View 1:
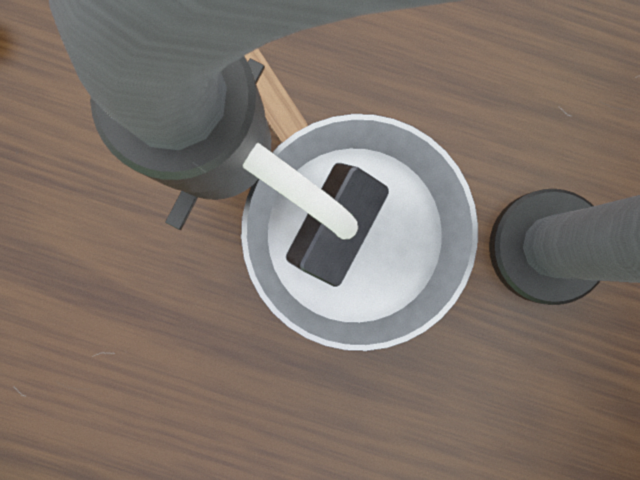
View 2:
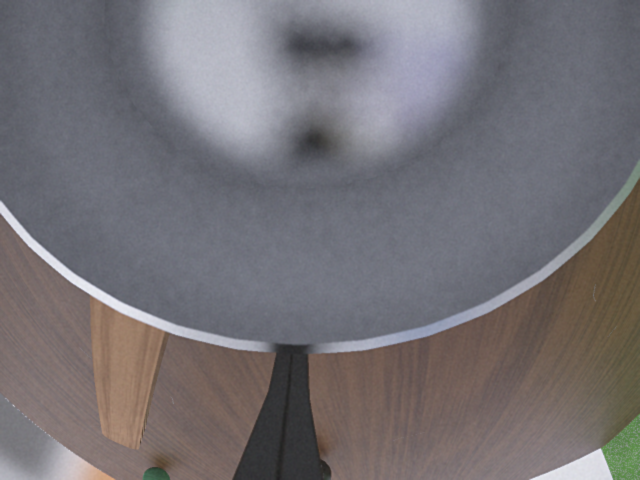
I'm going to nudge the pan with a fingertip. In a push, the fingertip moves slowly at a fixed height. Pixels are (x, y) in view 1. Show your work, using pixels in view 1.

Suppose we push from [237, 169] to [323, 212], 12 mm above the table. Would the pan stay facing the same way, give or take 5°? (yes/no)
Center of mass: [350, 225]
The line of the push goes through the center of mass.
That leaves almost no lever to turn it.
Answer: yes
